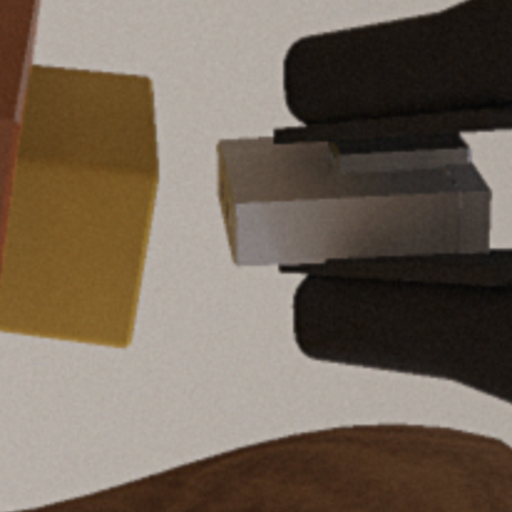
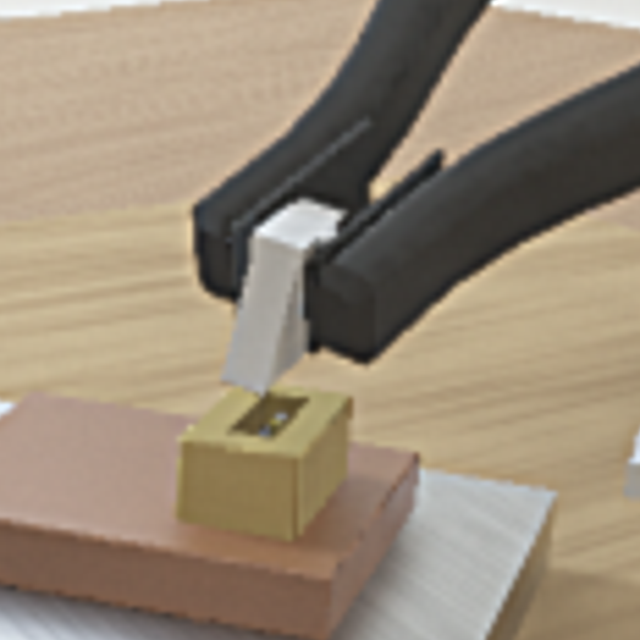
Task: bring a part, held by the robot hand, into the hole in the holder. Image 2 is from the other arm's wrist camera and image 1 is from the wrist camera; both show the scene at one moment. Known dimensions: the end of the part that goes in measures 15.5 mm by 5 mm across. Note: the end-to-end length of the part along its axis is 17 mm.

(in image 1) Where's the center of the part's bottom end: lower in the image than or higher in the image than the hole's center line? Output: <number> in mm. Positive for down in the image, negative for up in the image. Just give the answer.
-1.1
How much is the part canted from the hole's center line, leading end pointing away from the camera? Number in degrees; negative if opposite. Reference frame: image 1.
2
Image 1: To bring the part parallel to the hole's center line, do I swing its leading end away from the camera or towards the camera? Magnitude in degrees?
Towards, 2 degrees
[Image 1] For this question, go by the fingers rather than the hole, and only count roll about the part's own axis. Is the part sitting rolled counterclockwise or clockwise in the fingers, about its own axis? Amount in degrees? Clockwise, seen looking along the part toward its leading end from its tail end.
Counterclockwise, 19 degrees
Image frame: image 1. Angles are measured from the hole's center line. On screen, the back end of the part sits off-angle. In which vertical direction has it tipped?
Up
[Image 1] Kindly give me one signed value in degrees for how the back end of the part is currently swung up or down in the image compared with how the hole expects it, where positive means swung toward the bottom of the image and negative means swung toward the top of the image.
-10°
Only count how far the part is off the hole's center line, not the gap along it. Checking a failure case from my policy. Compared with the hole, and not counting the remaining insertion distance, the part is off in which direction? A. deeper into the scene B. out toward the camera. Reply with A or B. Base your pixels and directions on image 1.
A
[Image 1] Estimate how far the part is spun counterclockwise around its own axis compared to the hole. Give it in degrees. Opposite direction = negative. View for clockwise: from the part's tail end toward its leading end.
-1
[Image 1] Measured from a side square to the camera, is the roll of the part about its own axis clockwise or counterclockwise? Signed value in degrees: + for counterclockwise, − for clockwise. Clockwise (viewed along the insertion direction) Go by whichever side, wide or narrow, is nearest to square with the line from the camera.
20
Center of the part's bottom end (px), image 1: [224, 200]
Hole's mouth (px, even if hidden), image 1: [142, 205]
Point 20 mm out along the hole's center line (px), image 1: [418, 237]
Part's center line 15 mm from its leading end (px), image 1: [432, 189]
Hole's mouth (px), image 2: [269, 414]
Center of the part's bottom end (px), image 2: [262, 369]
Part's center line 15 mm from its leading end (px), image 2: [295, 243]
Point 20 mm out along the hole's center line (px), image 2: [282, 241]
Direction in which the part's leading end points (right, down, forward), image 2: [-0.25, 0.89, 0.39]
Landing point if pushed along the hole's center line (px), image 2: [258, 424]
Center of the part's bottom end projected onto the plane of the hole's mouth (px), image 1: [141, 190]
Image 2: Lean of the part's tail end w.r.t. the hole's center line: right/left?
Right
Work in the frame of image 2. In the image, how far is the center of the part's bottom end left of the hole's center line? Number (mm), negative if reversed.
1.1
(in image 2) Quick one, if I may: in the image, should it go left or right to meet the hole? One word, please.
right
